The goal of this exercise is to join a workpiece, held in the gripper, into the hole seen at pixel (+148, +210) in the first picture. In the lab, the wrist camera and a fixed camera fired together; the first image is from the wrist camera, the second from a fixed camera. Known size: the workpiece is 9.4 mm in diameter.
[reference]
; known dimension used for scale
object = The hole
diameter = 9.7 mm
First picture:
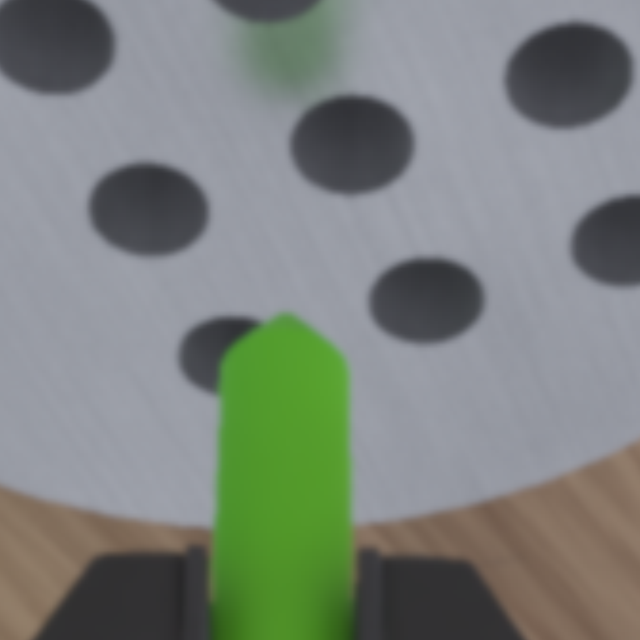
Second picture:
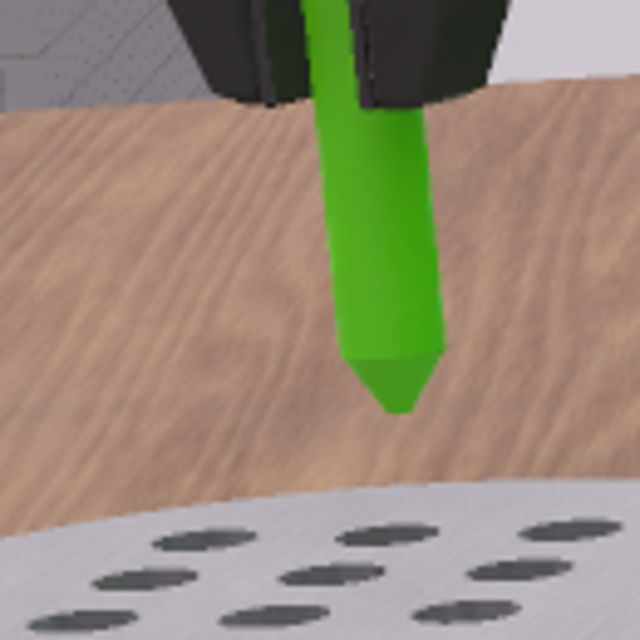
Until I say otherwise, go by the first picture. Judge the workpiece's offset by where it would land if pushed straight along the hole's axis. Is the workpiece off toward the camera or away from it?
toward
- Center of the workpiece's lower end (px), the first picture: (286, 322)
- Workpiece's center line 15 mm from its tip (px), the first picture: (283, 469)
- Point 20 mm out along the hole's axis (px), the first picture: (134, 388)
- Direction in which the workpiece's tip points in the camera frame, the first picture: [0.02, -0.75, 0.66]
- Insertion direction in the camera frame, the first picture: [0.02, -0.75, 0.66]
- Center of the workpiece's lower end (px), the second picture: (399, 412)
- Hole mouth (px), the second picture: (520, 570)
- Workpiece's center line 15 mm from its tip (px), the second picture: (382, 244)
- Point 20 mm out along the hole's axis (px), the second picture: (498, 347)
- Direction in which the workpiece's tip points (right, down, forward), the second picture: [0.05, 0.96, 0.28]
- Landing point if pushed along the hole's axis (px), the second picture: (415, 565)
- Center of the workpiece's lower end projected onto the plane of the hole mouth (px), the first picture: (287, 202)
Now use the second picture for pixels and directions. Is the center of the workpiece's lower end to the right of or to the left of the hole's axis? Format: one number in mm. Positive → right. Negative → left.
-9.1
